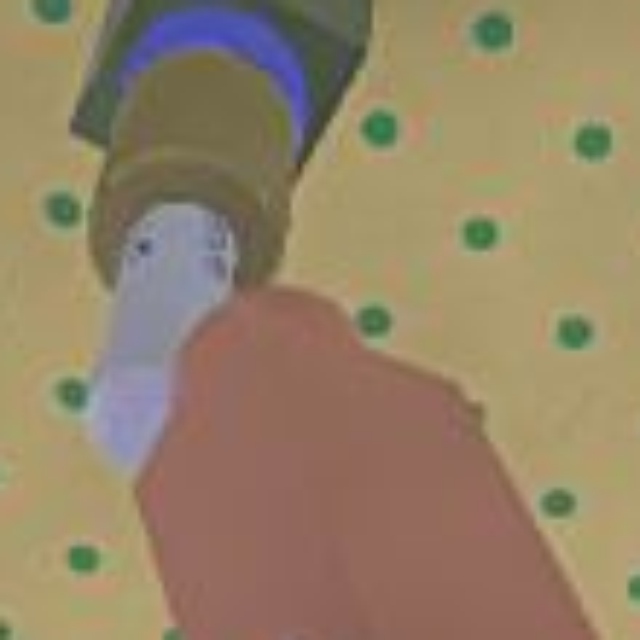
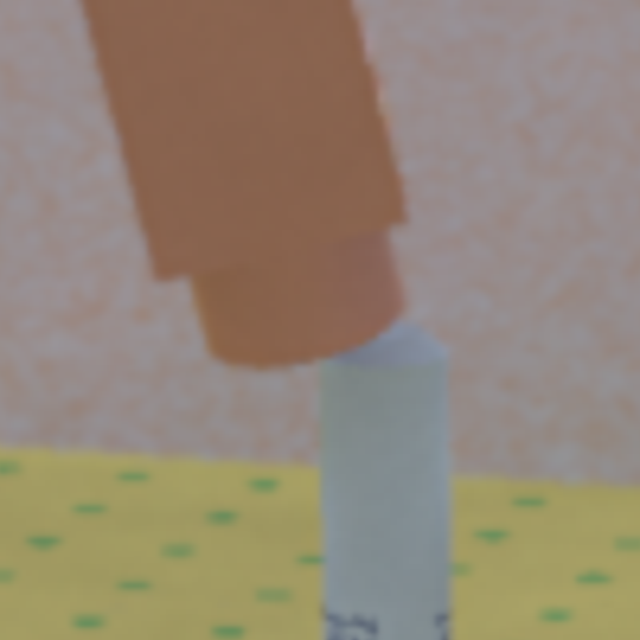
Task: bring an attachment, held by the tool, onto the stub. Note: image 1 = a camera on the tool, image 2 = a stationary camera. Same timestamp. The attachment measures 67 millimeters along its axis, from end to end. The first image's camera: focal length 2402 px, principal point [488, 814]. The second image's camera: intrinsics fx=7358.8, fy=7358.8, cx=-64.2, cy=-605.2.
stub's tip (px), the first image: [144, 431]
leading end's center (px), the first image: [270, 377]
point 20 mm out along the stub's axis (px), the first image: [111, 584]
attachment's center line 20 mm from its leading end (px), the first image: [333, 522]
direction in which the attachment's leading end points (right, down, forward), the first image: [-0.27, -0.60, 0.75]
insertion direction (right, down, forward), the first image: [0.00, -0.64, 0.77]
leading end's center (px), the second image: [307, 326]
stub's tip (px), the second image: [383, 329]
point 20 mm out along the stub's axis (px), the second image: [378, 49]
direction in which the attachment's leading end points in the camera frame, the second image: [0.25, 0.94, 0.23]
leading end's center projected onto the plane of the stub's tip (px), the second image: [307, 362]
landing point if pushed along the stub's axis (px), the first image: [273, 359]

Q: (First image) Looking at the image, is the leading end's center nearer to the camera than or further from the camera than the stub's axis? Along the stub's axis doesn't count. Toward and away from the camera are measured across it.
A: nearer

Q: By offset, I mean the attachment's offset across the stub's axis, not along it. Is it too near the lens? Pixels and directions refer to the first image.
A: Yes

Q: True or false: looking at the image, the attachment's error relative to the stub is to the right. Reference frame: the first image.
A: True

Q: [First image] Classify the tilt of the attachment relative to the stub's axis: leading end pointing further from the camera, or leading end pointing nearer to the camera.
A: further

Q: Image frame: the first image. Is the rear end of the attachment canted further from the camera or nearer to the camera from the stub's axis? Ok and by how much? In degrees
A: nearer, 4 degrees
